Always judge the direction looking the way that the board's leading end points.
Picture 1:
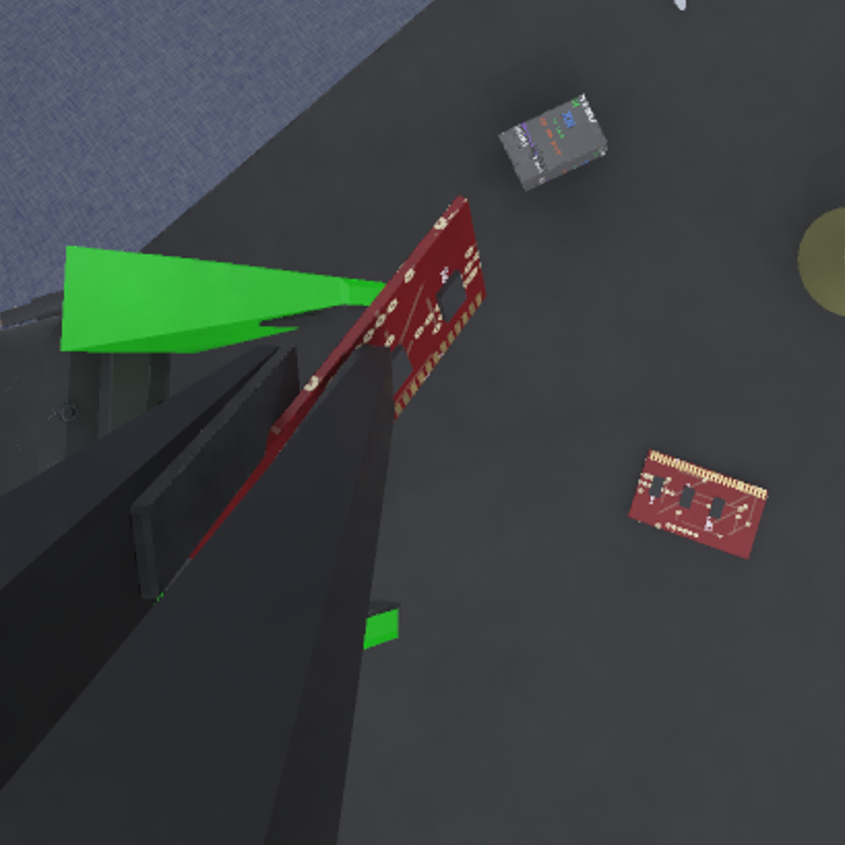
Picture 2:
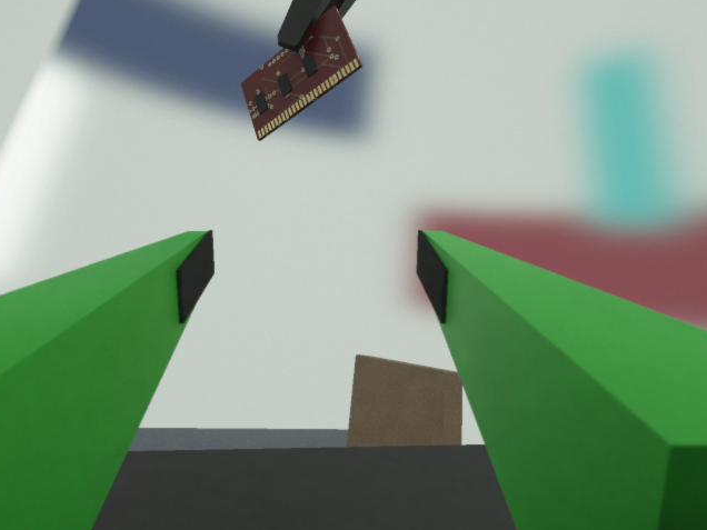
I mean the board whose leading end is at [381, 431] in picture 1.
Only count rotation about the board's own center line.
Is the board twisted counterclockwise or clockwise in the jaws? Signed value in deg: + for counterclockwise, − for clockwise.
-31

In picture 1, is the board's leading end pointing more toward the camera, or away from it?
Away
